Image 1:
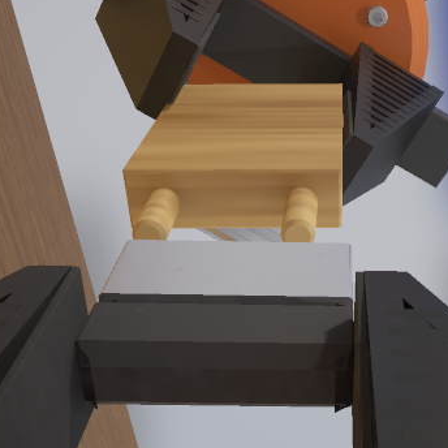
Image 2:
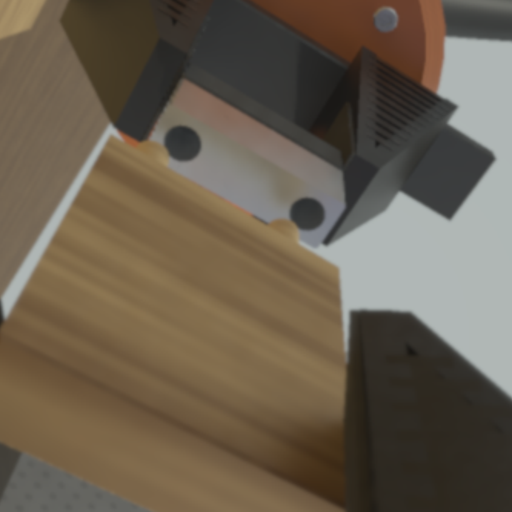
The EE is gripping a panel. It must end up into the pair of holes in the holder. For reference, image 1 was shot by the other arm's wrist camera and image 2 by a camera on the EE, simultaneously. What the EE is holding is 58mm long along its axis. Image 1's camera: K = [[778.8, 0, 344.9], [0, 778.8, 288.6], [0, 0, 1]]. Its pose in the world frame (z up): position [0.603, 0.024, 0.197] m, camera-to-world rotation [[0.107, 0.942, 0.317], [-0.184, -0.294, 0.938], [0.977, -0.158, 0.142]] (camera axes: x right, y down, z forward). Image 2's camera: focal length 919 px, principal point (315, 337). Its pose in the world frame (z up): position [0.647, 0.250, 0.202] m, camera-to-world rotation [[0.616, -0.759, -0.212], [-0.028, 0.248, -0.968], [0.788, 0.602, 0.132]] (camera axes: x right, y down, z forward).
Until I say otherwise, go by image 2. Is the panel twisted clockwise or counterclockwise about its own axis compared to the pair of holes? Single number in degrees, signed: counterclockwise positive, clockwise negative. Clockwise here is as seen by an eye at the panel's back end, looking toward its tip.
-2

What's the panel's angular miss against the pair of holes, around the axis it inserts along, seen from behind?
2 degrees clockwise

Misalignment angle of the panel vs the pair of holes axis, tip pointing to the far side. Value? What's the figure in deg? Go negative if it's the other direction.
0

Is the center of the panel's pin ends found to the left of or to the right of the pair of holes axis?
left

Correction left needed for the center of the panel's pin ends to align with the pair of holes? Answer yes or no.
no

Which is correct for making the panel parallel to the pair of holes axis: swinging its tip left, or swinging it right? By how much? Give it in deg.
1° right

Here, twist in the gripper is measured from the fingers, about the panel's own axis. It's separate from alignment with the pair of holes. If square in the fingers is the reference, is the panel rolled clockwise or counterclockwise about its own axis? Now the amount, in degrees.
31° clockwise
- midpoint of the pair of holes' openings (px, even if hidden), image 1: (240, 269)
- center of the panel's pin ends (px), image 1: (222, 236)
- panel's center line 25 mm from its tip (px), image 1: (244, 167)
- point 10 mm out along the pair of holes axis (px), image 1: (248, 234)
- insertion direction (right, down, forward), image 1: [0.01, 0.51, -0.86]
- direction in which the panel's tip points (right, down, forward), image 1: [0.00, 0.50, -0.86]
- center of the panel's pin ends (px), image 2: (218, 195)
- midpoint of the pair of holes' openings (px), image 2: (246, 179)
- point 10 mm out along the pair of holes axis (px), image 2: (241, 207)
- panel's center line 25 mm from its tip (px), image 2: (200, 280)
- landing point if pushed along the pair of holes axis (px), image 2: (222, 177)
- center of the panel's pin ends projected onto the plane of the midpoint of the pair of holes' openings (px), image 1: (216, 259)
